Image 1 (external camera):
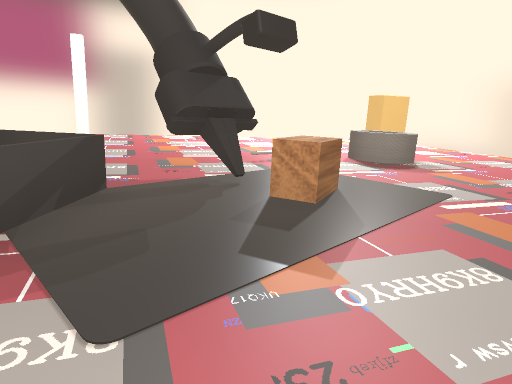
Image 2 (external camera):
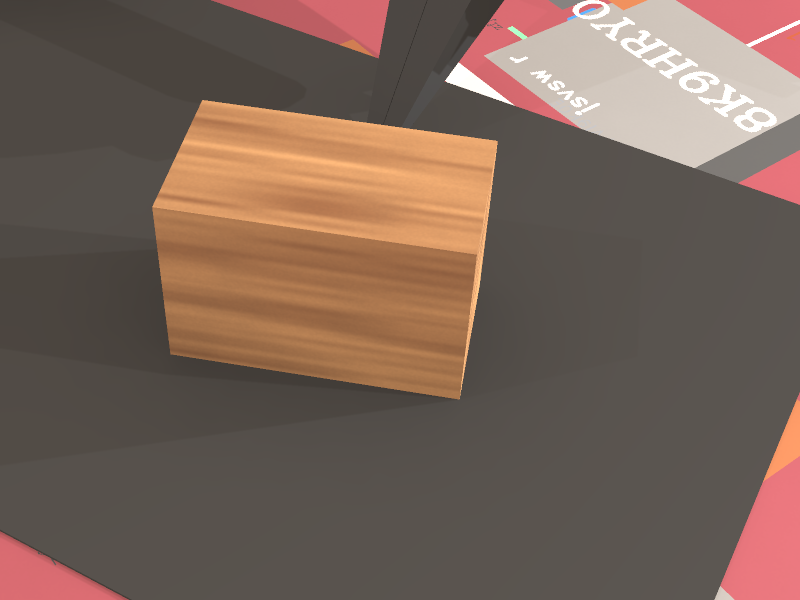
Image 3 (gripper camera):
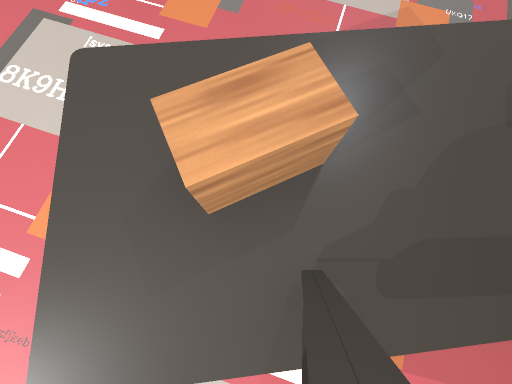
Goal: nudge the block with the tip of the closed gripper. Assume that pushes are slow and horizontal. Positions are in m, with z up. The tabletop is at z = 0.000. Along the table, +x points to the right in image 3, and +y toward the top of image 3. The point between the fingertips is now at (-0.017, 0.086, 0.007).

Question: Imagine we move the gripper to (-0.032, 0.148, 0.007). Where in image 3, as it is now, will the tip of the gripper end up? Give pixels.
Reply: (277, 158)

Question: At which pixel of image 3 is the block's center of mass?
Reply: (253, 137)

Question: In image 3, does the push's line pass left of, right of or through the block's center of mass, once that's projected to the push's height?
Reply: Right of it

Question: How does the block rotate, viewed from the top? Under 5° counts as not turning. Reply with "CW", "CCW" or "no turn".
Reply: CCW
